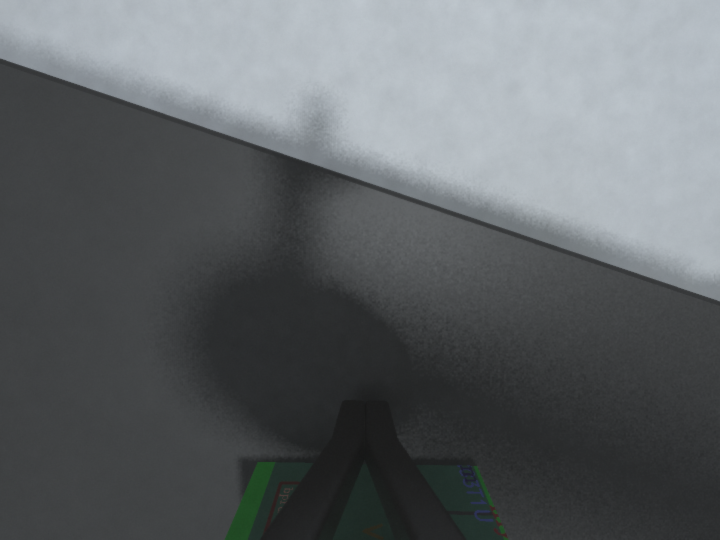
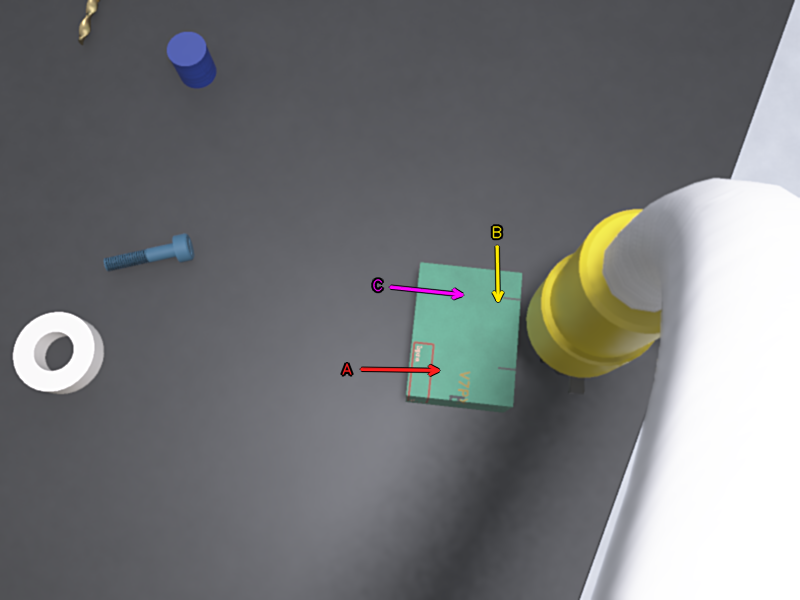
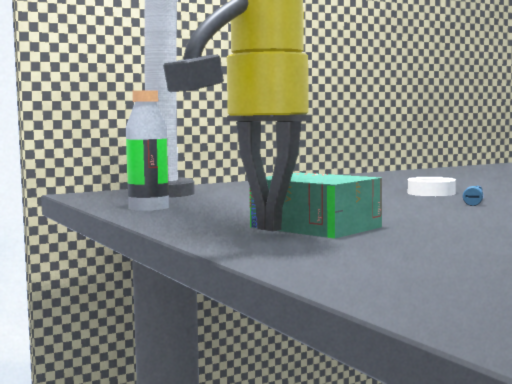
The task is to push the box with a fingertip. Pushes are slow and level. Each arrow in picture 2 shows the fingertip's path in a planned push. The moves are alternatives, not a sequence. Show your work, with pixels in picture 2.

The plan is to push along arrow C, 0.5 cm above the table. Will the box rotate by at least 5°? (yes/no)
Center of mass: [462, 338]
Path: [391, 287] to [461, 294]
Looking along the push, its line passes 4.1 cm left of the center of mass.
Pushing on the left turns it clockwise.
Answer: yes

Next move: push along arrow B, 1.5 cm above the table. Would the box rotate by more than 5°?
Center of mass: [462, 338]
Path: [497, 246] to [498, 300]
Looking along the push, its line passes 3.0 cm left of the center of mass.
Pushing on the left turns it clockwise.
Answer: Yes.
